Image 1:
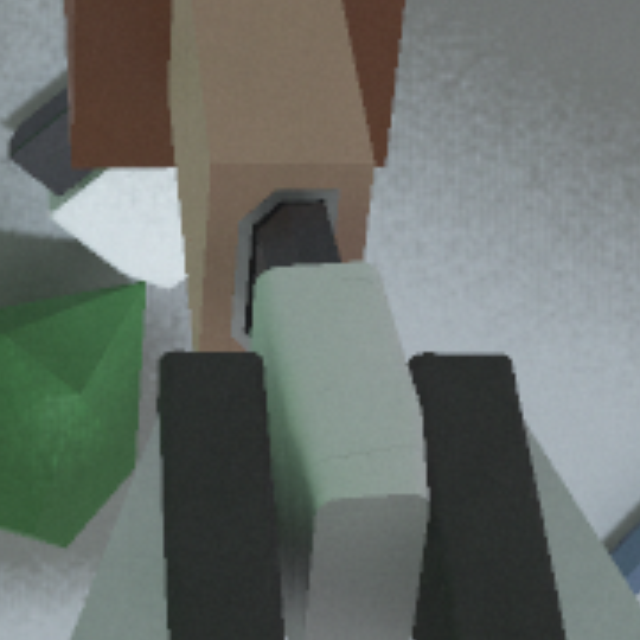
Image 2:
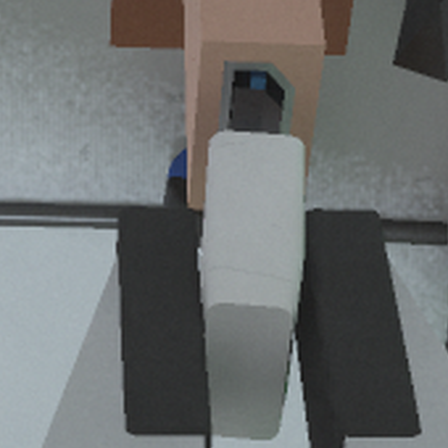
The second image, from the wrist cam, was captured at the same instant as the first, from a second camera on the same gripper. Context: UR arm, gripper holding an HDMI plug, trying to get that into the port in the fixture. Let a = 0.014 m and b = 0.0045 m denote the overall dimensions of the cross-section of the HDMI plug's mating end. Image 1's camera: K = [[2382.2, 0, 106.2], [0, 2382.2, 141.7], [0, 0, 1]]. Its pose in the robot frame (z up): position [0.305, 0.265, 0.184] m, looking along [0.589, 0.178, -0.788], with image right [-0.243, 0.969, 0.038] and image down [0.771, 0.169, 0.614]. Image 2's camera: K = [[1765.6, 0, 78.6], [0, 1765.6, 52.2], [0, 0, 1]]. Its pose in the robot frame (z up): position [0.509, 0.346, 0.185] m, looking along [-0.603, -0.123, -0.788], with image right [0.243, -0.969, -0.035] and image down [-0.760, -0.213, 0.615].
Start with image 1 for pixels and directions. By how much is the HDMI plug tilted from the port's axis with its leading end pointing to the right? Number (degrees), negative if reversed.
-4
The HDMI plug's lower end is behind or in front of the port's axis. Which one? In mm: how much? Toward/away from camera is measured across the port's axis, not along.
0.9 mm in front
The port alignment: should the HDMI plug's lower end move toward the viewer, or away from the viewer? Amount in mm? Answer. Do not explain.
0.9 mm away
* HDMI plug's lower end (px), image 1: (285, 280)
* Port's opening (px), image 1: (282, 279)
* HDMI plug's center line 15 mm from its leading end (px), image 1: (324, 432)
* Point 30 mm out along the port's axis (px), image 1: (330, 607)
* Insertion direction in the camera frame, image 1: [-0.04, -0.61, 0.79]
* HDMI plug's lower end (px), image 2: (253, 145)
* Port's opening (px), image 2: (254, 130)
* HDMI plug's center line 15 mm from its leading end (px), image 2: (248, 258)
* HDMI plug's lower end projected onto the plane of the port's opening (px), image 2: (252, 137)
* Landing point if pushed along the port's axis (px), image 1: (284, 269)
